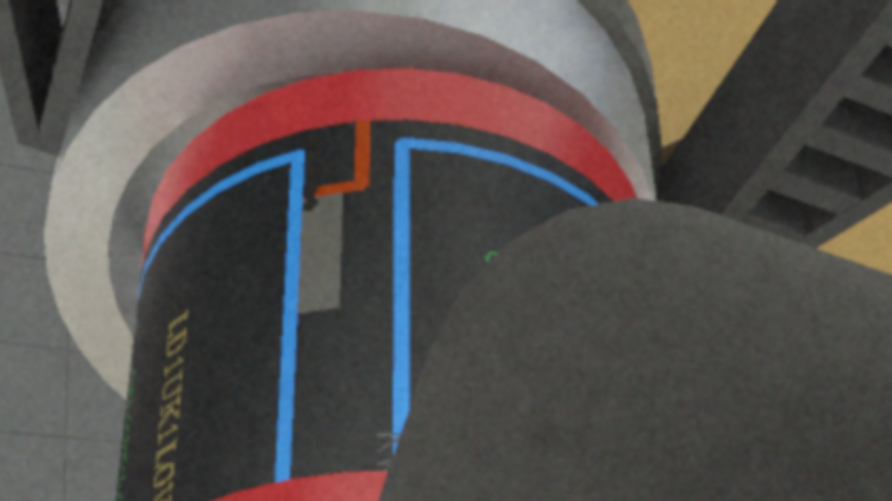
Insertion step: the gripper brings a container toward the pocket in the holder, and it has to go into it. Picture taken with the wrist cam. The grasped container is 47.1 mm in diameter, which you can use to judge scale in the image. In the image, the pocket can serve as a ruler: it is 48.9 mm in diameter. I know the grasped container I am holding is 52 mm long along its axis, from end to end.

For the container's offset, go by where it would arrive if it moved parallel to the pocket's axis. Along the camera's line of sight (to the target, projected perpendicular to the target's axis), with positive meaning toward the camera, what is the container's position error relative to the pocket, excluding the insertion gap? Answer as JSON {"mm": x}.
{"mm": 7.0}
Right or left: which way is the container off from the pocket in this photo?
It's off to the right.
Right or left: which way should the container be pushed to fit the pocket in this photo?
It should be pushed to the left.
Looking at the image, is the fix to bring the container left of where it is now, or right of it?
The fix is to bring it left.
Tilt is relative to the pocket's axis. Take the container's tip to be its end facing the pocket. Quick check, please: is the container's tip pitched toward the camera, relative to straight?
Yes
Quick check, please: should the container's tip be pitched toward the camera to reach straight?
No
